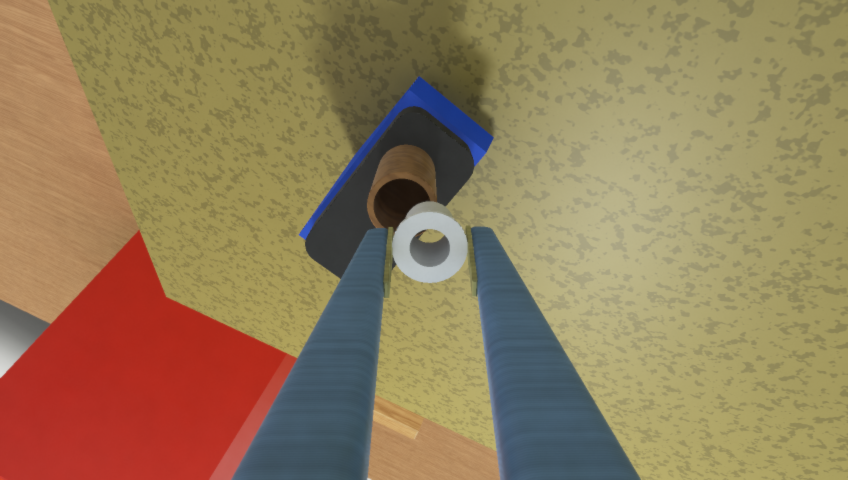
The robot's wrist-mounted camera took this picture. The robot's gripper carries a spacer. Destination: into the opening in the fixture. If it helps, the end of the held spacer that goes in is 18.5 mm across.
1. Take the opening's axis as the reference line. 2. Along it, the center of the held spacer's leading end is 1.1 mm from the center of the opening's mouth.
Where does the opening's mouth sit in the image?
[402, 206]
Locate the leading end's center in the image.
[429, 225]
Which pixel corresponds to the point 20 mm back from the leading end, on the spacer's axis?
[429, 244]
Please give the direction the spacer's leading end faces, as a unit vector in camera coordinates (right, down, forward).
[0.01, -0.35, 0.94]
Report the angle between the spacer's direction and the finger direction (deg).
12 degrees
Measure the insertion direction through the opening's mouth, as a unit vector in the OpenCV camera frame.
[0.01, -0.35, 0.94]
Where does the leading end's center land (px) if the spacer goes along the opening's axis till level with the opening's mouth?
[429, 224]
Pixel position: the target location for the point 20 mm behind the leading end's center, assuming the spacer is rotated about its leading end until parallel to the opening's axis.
[429, 244]
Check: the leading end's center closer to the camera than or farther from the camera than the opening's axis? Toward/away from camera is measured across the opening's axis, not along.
farther
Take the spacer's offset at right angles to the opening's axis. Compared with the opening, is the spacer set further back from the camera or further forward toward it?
Further back
